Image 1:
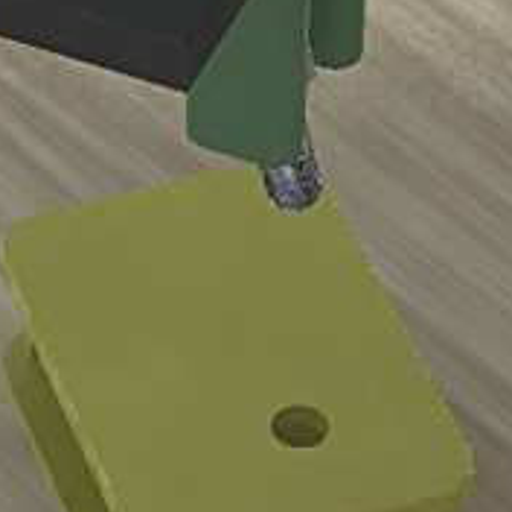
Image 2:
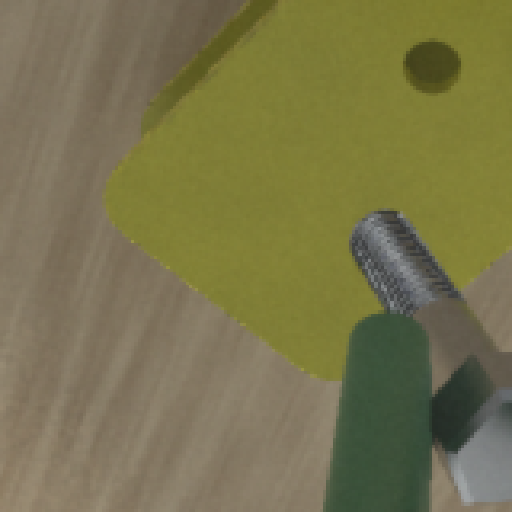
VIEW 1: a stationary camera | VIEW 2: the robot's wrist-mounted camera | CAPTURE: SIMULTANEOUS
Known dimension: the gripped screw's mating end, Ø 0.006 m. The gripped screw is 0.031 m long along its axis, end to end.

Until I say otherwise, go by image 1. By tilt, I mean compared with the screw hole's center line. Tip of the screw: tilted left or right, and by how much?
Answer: Right by 7.5°

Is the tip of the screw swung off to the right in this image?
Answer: Yes.

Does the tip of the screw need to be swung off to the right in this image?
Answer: No.

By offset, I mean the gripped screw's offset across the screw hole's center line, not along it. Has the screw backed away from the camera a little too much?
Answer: Yes

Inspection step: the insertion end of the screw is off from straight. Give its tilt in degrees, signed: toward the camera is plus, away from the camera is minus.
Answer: -19.9°

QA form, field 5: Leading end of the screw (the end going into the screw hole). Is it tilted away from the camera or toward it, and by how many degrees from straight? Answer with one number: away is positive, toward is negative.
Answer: 19.9°

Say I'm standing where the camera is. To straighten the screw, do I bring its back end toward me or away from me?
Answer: Away

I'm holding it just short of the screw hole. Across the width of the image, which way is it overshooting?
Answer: To the left.

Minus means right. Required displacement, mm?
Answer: -1.6 mm
